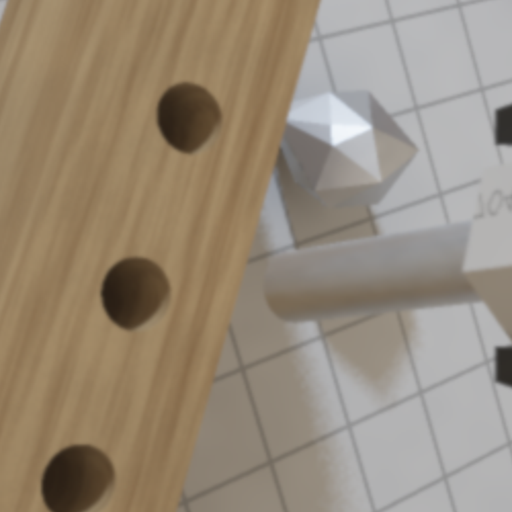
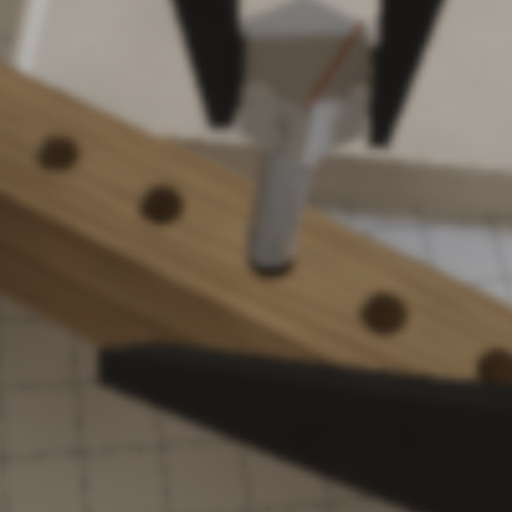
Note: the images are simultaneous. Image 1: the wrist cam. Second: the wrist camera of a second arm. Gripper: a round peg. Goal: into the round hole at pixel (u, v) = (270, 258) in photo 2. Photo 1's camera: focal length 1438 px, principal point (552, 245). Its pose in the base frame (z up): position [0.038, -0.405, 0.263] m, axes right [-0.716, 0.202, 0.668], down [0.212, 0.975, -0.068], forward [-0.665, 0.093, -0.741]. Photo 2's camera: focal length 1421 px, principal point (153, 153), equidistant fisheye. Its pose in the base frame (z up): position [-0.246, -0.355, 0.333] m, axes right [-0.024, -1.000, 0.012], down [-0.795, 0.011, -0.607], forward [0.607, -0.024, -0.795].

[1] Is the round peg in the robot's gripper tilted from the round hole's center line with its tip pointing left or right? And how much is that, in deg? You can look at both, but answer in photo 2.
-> 1.9° left
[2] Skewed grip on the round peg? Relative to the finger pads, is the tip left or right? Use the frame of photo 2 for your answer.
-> Left
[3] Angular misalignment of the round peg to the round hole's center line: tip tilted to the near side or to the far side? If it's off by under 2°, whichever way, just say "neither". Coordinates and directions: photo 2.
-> Far side
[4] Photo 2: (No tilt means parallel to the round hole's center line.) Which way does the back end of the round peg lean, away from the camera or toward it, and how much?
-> Toward the camera, 3.6 degrees.
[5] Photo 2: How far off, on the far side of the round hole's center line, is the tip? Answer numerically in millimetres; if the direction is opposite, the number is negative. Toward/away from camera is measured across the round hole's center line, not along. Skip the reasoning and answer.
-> -13
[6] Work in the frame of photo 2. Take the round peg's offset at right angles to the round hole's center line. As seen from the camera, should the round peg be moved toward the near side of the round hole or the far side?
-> far
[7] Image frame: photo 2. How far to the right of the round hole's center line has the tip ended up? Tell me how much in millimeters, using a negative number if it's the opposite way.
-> -1
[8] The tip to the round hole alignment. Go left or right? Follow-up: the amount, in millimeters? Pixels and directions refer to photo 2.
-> 1 mm right
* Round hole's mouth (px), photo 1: (136, 294)
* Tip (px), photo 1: (293, 287)
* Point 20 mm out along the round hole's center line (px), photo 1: (198, 288)
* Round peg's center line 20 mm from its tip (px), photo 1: (377, 275)
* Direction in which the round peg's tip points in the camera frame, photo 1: [-0.71, 0.10, 0.70]
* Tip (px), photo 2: (269, 245)
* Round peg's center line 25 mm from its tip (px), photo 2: (282, 183)
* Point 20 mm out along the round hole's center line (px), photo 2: (277, 209)
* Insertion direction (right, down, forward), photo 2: [-0.01, 0.61, 0.79]
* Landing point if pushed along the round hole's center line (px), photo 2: (260, 304)
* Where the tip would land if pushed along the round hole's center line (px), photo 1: (212, 294)
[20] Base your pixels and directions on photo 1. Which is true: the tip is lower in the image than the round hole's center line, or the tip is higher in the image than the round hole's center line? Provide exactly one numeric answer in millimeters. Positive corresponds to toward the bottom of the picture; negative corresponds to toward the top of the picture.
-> +1
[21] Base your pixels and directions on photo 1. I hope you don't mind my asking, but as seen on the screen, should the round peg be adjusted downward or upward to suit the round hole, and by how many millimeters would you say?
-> Upward, 1 mm
